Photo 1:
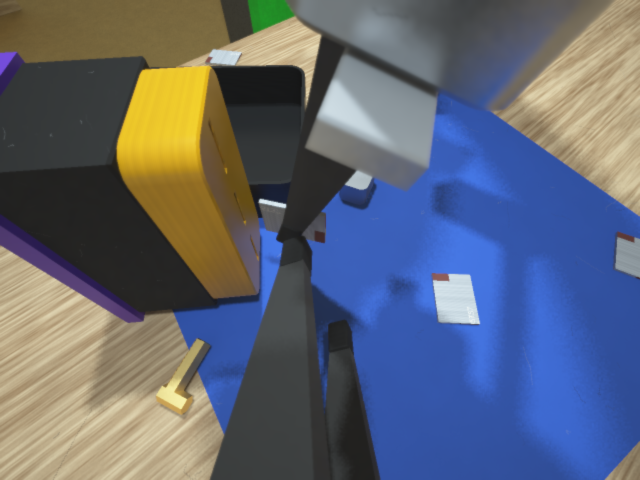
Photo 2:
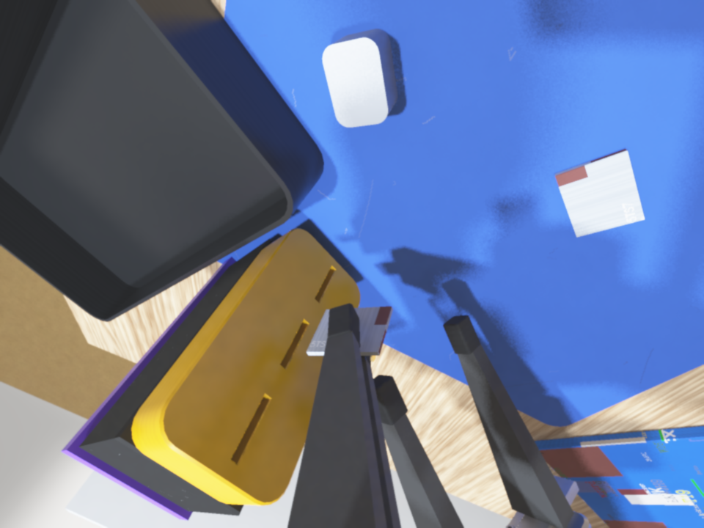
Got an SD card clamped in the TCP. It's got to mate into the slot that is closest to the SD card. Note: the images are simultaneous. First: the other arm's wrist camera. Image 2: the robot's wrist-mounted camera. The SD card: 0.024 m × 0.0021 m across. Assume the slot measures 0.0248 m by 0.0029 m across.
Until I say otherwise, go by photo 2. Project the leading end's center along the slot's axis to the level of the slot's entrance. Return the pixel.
(302, 337)

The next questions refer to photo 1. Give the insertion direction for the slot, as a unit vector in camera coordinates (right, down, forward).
[-1.00, 0.08, -0.04]

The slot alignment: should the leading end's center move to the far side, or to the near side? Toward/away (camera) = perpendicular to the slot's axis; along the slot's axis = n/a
Near side

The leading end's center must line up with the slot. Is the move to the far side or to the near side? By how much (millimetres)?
Near side, 2.8 mm

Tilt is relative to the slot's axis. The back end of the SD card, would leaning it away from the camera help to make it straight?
Yes

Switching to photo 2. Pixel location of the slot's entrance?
(295, 342)

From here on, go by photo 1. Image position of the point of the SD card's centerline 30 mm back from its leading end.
(321, 228)

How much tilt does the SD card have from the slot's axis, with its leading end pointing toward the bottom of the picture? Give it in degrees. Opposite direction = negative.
-16

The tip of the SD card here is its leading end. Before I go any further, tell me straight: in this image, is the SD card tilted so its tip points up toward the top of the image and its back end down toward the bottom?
Yes

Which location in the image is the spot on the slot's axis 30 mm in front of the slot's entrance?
(301, 203)

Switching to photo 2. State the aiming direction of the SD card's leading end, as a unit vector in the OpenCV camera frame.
[-0.89, 0.10, 0.45]

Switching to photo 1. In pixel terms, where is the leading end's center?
(263, 215)

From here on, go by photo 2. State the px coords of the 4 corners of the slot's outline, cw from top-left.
(304, 320), (308, 324), (285, 368), (281, 364)

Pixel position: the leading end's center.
(317, 331)

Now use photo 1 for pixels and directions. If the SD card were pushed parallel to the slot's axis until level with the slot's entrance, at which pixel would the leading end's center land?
(242, 217)

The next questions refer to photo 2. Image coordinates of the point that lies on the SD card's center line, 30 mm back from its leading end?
(381, 329)

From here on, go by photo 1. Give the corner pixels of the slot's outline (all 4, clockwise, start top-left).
(234, 189), (245, 220), (245, 225), (234, 194)

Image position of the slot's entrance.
(240, 208)

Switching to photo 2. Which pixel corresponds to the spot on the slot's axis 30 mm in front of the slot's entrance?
(343, 325)

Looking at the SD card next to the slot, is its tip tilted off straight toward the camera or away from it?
Its tip is tilted off toward the camera.
